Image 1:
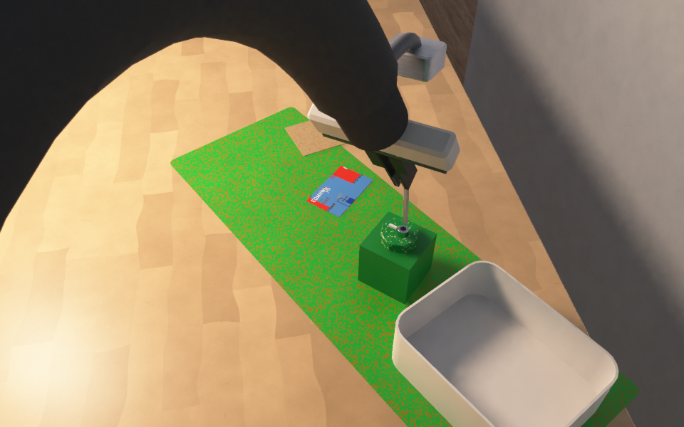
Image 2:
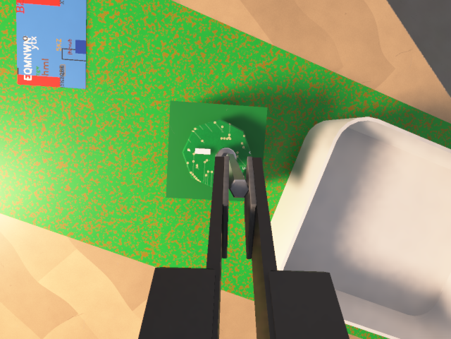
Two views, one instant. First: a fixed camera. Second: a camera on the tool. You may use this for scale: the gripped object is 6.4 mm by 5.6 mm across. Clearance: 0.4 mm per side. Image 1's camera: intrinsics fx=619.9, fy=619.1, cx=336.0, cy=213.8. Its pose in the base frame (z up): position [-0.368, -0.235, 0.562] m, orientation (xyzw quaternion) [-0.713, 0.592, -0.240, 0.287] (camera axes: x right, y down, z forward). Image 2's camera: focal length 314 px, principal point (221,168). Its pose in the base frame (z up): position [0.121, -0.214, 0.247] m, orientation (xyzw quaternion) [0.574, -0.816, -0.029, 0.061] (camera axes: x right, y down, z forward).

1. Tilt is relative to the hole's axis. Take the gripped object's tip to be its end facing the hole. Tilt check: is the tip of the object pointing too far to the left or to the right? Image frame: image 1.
right
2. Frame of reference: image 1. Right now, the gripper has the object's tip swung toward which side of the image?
Right
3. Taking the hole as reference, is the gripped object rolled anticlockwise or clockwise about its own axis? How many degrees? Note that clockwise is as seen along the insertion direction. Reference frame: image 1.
Anticlockwise, 2°
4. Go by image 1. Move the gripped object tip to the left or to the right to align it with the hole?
Left
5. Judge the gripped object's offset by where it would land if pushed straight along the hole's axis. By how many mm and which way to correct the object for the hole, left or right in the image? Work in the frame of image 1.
1.5 mm left
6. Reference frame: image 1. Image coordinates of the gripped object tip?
(405,222)
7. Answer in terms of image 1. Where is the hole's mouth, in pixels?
(403,228)
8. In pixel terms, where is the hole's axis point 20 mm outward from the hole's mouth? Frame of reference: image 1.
(404,216)
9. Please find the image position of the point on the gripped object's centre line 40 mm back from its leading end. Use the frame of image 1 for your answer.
(406,195)
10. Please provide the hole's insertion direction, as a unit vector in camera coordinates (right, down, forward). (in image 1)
[0.00, 0.69, 0.72]
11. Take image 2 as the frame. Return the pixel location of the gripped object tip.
(230,158)
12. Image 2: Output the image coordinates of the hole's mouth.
(226,158)
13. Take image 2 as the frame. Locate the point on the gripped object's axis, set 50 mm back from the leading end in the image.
(234,172)
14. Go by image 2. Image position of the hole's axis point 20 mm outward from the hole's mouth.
(229,161)
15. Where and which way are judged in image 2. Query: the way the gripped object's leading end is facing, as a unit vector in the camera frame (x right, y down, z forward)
[-0.01, -0.14, 0.99]
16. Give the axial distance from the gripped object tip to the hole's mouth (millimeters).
10.8 mm
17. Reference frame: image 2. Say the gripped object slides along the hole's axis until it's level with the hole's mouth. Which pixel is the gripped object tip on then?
(228,157)
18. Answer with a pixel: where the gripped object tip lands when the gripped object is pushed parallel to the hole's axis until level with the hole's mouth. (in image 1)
(404,228)
